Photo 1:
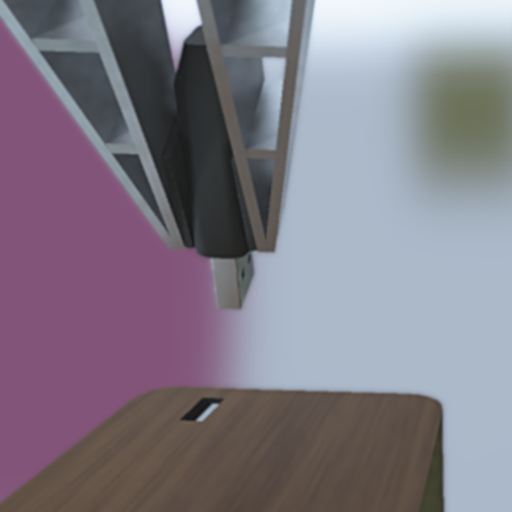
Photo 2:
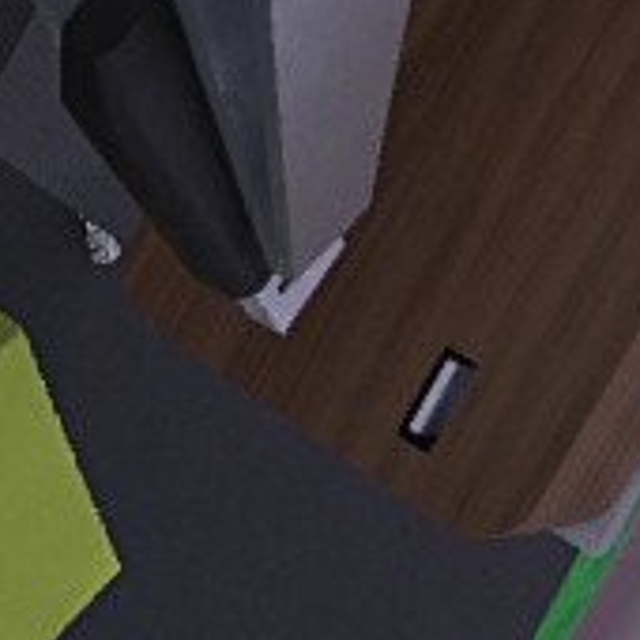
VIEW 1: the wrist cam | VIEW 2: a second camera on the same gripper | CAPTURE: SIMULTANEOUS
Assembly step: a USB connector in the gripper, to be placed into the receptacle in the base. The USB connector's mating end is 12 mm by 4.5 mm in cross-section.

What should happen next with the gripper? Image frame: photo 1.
Tilt the USB connector's back end 2.8° right and 21.1° to the far side, pivoting on its tip. Twist it 4.8° clockwise, as seen from its back end. Move the USB connector 7.7 mm left and 10.3 mm to the far side. Then guide it straight in.
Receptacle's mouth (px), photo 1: x=202, y=408
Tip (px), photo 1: x=236, y=291
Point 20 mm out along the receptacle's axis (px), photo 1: x=196, y=312
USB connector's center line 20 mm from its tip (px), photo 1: x=226, y=196
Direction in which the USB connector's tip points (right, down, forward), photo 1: [-0.02, 0.86, 0.51]
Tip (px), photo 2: x=298, y=280
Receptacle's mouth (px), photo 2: x=436, y=400
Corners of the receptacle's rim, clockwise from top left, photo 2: x=446, y=344, x=479, y=365, x=427, y=455, x=395, y=433
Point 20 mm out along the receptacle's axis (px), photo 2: x=370, y=392
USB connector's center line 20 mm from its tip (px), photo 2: x=235, y=183
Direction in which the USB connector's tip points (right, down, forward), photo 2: [0.14, 0.49, 0.86]
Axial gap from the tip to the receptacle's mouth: 26.0 mm
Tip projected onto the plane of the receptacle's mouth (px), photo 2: x=392, y=305
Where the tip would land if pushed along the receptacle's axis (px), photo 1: x=244, y=423
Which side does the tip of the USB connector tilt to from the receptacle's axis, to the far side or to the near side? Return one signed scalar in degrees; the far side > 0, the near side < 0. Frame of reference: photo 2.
+2.5
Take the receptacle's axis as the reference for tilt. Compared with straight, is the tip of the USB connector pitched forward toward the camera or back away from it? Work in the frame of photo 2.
The tip is pitched back away from the camera.
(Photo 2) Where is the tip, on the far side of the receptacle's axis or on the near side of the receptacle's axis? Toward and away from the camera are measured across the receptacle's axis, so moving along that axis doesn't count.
Far side
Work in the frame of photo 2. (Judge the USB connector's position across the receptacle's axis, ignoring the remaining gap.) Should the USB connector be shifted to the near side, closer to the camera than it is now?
Yes
